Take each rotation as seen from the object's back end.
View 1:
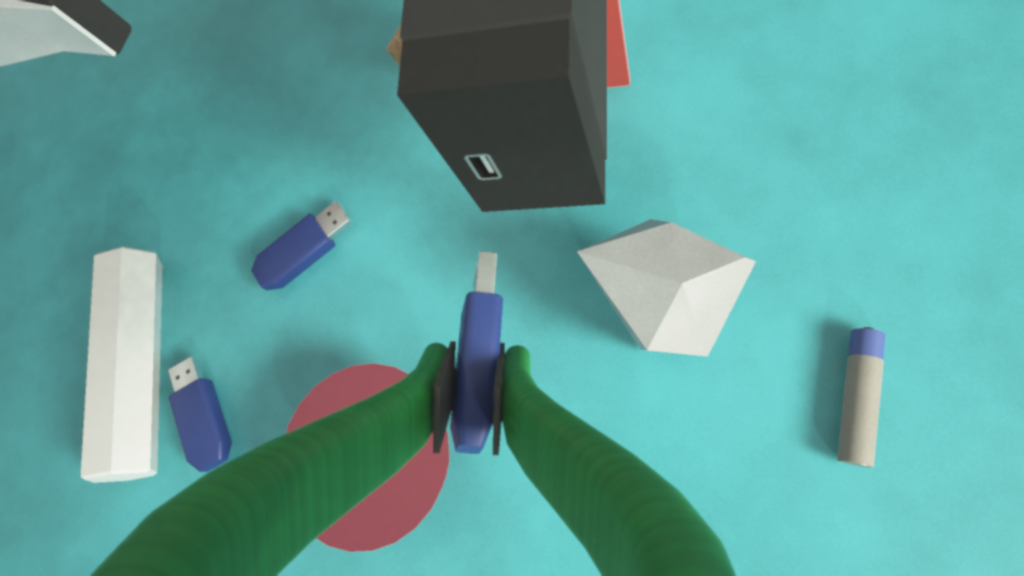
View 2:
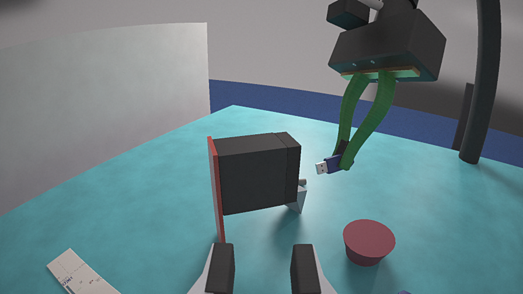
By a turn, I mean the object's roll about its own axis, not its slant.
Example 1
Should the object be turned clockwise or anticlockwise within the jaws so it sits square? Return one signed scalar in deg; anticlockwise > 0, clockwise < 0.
9

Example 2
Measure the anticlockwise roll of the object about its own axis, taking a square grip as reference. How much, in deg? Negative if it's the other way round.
-9
